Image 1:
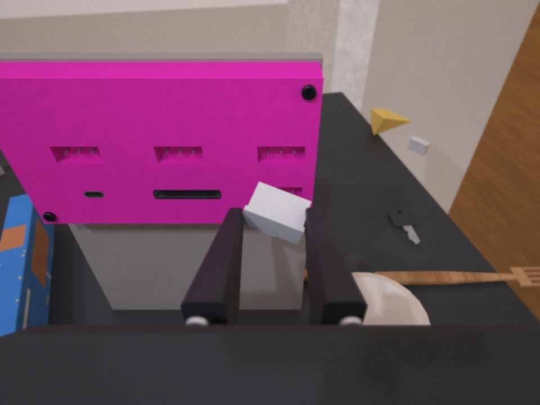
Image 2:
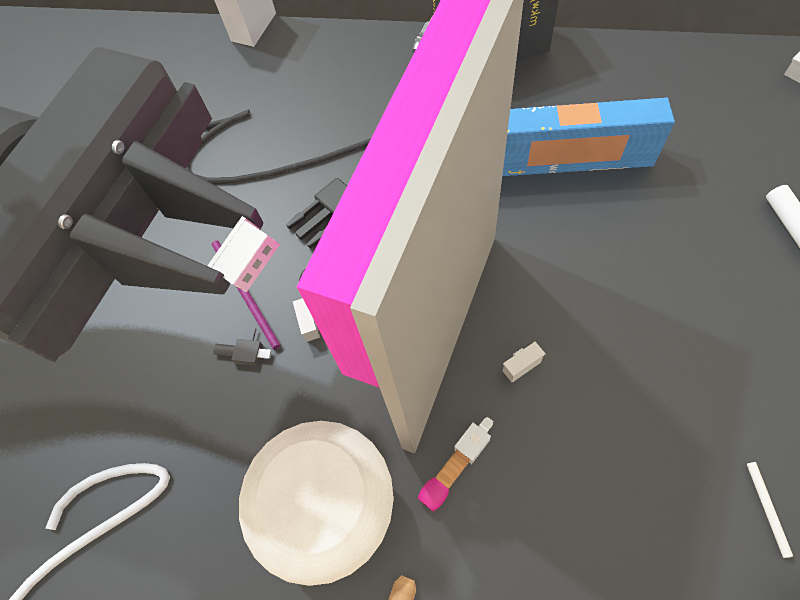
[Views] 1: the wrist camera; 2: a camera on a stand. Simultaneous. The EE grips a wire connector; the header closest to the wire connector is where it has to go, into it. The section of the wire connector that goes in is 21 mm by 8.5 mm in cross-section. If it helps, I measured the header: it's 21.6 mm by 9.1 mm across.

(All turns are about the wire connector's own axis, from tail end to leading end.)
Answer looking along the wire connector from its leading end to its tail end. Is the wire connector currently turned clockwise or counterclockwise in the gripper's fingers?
Counterclockwise

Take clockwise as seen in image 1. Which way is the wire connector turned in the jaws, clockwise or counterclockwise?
Clockwise

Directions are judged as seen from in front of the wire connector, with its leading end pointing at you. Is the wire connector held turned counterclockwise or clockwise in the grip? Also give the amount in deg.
Counterclockwise, 12°

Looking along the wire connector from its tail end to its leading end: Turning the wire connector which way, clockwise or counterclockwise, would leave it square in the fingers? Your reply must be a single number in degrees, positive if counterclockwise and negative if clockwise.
12
